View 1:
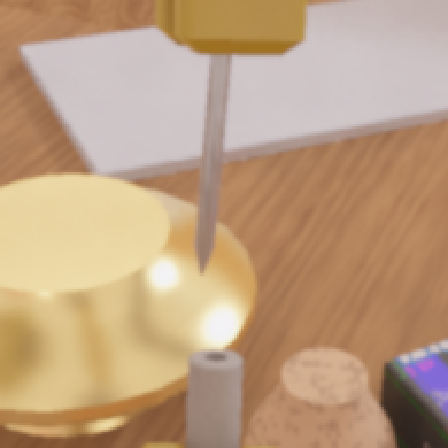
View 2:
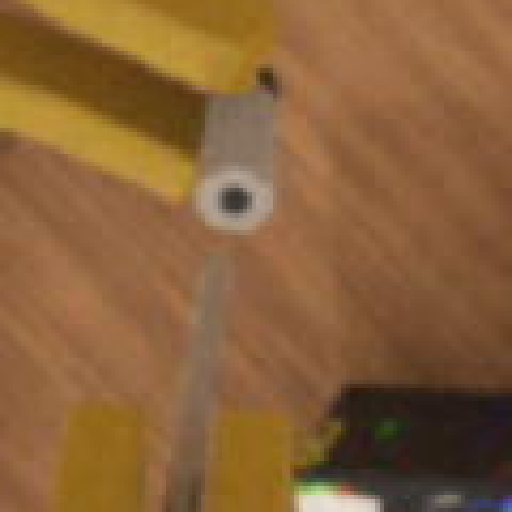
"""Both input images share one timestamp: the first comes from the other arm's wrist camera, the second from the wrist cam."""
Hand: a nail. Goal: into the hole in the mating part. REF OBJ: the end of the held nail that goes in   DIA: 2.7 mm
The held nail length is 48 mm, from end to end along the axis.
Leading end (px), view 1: (201, 275)
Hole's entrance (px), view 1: (215, 357)
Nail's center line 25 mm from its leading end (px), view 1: (218, 84)
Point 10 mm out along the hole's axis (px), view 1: (218, 286)
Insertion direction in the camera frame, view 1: [-0.05, 0.96, 0.26]
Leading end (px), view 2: (220, 244)
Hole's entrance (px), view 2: (234, 200)
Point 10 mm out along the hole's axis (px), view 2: (229, 258)
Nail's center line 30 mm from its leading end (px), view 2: (186, 473)
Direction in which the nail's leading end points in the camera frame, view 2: [0.03, -0.48, 0.88]
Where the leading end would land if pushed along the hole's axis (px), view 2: (226, 175)
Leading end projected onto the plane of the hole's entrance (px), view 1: (198, 360)
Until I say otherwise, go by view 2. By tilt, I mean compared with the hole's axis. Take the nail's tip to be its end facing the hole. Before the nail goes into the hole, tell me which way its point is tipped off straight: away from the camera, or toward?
Toward
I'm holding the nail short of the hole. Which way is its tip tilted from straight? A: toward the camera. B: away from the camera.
A
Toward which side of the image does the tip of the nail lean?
Right
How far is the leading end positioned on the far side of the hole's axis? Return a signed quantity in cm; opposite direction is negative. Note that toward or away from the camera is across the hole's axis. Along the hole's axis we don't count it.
-0.26
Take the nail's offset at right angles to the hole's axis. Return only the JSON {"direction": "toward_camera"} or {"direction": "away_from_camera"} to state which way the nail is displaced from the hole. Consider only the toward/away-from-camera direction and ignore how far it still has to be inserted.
{"direction": "toward_camera"}
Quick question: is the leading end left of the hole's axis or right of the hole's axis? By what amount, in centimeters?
Left, 0.09 cm
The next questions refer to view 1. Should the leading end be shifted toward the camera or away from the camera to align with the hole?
Away
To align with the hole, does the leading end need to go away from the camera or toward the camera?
Away
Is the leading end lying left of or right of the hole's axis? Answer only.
Left
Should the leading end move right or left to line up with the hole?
Right
